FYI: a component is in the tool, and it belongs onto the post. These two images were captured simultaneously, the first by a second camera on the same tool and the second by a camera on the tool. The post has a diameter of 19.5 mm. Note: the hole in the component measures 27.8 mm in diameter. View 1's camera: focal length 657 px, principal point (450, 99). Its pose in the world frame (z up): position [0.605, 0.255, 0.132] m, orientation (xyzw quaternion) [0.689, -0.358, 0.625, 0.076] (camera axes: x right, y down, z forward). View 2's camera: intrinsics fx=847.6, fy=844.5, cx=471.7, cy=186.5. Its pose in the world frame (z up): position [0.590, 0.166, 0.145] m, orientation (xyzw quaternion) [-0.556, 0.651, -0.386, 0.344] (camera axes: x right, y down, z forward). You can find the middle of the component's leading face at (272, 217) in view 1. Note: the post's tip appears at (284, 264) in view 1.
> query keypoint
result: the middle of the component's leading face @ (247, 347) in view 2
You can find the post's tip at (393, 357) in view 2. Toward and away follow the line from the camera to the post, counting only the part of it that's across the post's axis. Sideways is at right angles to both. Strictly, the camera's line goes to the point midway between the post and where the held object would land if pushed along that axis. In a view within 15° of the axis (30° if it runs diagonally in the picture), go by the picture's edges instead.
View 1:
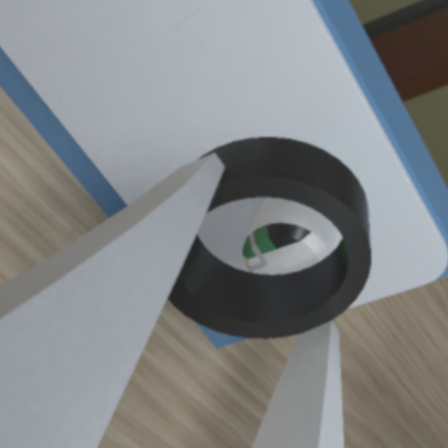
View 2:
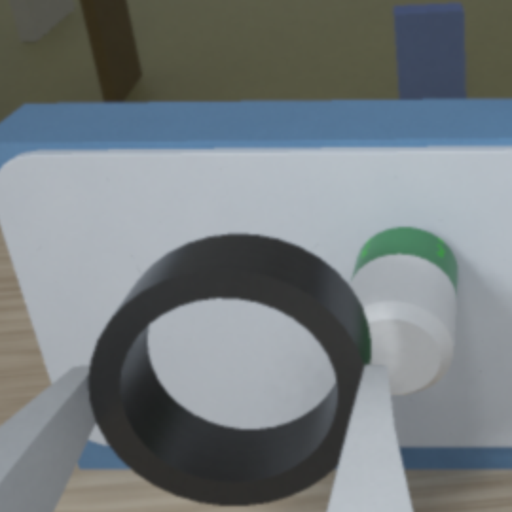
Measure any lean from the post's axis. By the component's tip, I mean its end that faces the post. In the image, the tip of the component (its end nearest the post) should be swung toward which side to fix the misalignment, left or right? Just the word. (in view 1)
right
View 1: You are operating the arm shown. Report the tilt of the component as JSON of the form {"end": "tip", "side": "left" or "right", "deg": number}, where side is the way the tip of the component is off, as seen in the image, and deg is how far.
{"end": "tip", "side": "left", "deg": 10}
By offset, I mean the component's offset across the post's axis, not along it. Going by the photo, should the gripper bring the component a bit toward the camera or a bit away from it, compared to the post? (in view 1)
A bit away from the camera, 22 mm.
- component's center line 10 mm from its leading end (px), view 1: (266, 254)
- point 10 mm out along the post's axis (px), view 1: (272, 297)
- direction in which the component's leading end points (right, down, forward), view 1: [-0.14, -0.48, 0.87]
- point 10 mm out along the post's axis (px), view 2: (386, 399)
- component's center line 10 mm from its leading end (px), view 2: (233, 384)
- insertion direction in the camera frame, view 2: [0.02, -0.47, 0.88]
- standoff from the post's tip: 13 mm
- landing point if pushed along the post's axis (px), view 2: (267, 296)
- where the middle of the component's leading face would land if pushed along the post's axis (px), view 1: (288, 179)
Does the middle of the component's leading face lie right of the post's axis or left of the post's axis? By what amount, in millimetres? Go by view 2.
left, 22 mm
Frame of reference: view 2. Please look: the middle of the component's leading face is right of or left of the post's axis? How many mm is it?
left, 22 mm
